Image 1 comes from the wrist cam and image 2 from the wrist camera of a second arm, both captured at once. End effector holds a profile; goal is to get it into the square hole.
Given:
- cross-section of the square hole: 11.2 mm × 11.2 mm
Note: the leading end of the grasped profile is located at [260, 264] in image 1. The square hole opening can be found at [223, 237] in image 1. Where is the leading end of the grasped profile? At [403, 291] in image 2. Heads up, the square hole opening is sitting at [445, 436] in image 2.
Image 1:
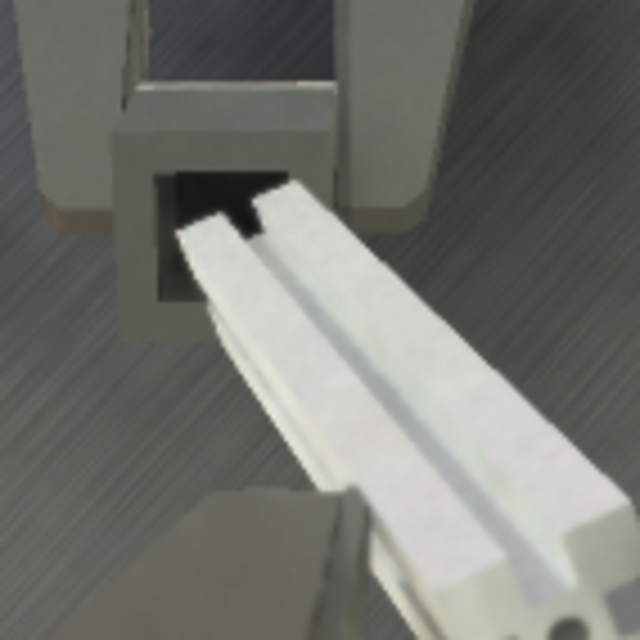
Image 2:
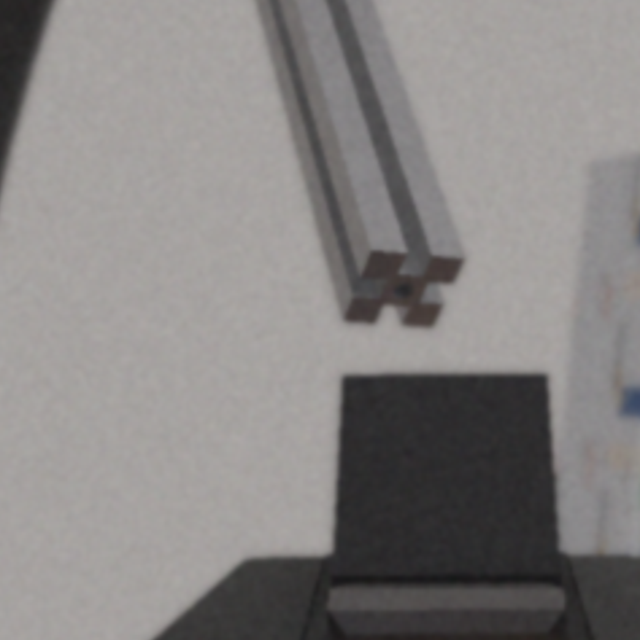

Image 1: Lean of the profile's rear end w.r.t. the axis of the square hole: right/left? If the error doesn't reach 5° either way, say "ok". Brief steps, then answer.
Leading end at [260, 264]
50 mm back along its center line: [421, 459]
If it were straight, that would be at [216, 477]
The difference has a component of 205.0 px right
At about 17.56 px/mm, that's 205.0 / 17.56 = 11.7 mm
Its rear end leans asin(11.7 / 50) = 14° that way, so its leading end points left
Final answer: Right
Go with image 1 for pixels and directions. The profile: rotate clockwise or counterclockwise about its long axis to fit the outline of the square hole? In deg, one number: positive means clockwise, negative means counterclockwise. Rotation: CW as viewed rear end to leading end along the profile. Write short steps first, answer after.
Across its leading end, its midline runs from [200, 290] to [319, 238]
Matched to the square hole, that would run from [195, 268] to [323, 260]
So it's rolled about 20° counterclockwise
Final answer: +20
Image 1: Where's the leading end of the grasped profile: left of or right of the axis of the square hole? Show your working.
Leading end at [260, 264], square hole at [223, 237]
Gap along the axis ≈ 17.0 mm
Pushed straight in, it lands at [270, 215]
Its miss has a component of 47.8 px right
Scale that way ≈ 11.92 px/mm
Offset = 47.8 / 11.92 = 4.0 mm
Final answer: Right
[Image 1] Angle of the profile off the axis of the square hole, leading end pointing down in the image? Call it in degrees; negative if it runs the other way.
+1
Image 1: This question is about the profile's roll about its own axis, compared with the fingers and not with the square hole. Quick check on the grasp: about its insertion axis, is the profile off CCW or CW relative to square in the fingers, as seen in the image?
CCW
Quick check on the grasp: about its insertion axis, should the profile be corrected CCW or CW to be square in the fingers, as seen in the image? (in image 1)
CW
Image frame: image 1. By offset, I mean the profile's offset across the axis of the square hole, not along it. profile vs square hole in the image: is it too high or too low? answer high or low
high
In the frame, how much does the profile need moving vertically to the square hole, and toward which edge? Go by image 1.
1.9 mm, toward the bottom edge
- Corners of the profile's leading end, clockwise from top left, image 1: [176, 231], [296, 180], [342, 296], [224, 347]
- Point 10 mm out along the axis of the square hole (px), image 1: [215, 266]
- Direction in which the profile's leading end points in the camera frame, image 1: [-0.27, -0.25, 0.93]
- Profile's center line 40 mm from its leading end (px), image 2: [327, 49]
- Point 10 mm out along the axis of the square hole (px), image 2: [444, 356]
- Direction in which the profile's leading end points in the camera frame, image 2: [0.23, 0.77, -0.60]
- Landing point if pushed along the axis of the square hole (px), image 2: [401, 424]
